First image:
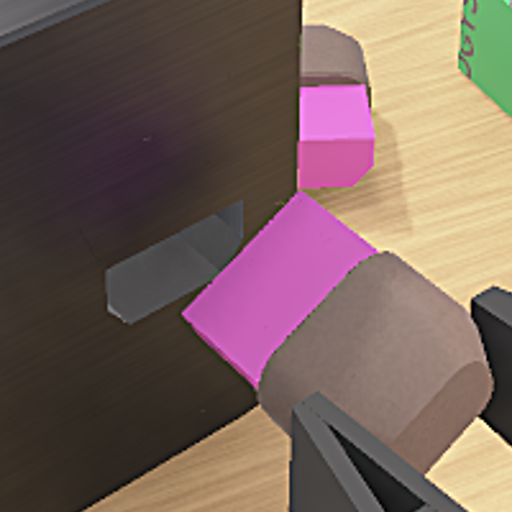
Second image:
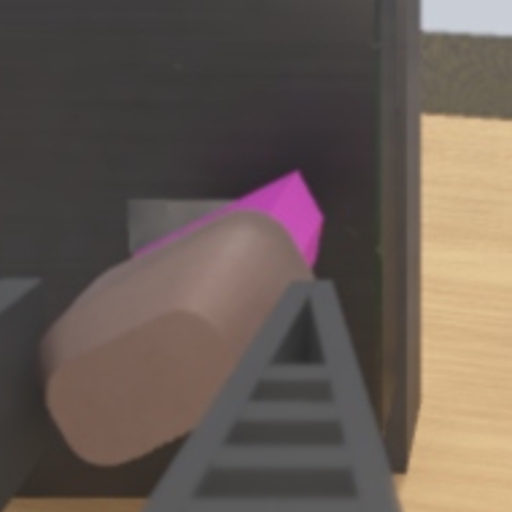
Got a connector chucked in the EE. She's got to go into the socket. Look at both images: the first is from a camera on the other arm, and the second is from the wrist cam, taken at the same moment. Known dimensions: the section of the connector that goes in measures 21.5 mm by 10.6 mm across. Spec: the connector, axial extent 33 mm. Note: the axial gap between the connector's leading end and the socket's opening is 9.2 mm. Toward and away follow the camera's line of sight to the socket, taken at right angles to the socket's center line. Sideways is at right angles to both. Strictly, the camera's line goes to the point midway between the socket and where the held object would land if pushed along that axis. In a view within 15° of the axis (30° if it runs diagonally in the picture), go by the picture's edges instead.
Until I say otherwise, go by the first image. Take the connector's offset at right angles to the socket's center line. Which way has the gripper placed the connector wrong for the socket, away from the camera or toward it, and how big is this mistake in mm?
Away from the camera, 1 mm.

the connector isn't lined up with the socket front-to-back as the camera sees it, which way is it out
back, away from the camera

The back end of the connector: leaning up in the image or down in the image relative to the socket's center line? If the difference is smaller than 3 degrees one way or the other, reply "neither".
neither

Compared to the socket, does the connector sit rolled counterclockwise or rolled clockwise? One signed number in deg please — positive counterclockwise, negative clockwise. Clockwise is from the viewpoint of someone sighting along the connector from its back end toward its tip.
28

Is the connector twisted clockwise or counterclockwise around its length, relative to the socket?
Counterclockwise
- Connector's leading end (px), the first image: (255, 270)
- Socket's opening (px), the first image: (176, 266)
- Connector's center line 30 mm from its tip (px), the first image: (419, 409)
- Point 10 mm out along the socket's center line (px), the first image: (225, 309)
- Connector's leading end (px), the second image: (239, 248)
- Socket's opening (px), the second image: (215, 242)
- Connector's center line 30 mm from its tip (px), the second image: (154, 371)
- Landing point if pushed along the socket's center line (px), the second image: (258, 220)
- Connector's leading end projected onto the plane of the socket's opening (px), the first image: (210, 231)
